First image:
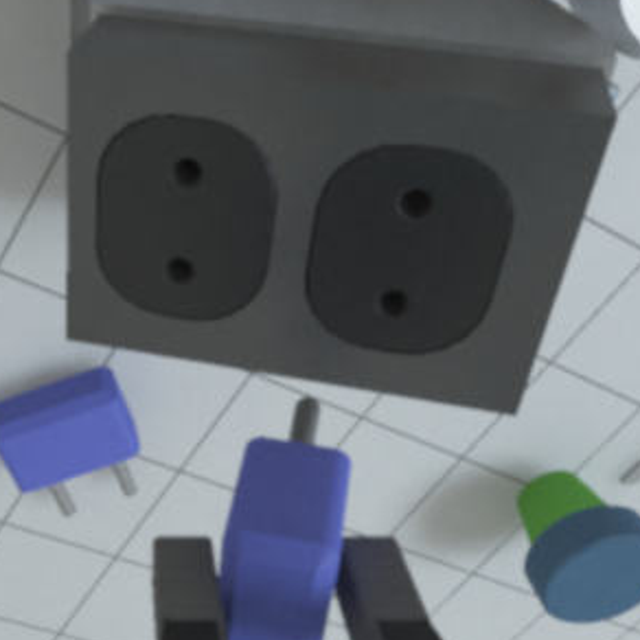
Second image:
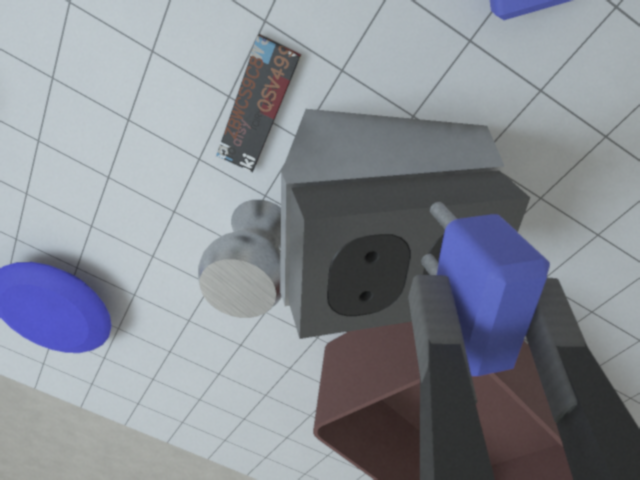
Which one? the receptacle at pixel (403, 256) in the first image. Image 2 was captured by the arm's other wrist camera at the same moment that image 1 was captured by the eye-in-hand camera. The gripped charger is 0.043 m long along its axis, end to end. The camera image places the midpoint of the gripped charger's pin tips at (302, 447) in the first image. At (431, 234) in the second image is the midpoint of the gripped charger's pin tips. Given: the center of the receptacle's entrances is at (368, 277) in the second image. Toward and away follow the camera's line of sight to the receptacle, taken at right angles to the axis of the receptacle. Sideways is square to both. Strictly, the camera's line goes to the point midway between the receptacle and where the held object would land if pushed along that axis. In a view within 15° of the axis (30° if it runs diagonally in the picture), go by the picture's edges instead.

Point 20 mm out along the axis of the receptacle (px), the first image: (399, 318)
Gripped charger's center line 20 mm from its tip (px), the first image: (287, 527)
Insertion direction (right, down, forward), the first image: [0.25, -0.59, 0.77]
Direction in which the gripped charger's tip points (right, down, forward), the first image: [0.26, -0.62, 0.74]
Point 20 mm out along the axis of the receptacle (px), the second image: (388, 315)
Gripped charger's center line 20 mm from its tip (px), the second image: (463, 273)
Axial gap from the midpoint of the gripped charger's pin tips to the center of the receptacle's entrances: 17 mm
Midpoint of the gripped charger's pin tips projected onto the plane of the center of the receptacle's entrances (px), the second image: (409, 204)
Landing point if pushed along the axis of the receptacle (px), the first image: (312, 390)
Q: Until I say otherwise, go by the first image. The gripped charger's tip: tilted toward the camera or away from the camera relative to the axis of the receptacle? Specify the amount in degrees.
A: Toward, 2°
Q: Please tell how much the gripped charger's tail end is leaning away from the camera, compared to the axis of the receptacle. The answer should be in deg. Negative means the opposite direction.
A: 2
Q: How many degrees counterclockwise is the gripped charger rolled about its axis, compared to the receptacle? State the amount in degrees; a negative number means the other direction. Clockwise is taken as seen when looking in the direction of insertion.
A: 1
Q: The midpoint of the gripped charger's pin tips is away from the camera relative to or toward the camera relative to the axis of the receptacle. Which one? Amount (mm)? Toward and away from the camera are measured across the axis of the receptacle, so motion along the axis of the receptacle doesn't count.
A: Away, 30 mm
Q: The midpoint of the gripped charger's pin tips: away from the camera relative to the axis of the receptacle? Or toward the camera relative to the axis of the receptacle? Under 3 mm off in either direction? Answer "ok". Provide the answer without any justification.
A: Away
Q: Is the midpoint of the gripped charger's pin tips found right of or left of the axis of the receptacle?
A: Left
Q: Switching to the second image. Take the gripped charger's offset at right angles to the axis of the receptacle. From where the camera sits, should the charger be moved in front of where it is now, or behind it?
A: behind
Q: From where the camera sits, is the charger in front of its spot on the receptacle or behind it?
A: in front
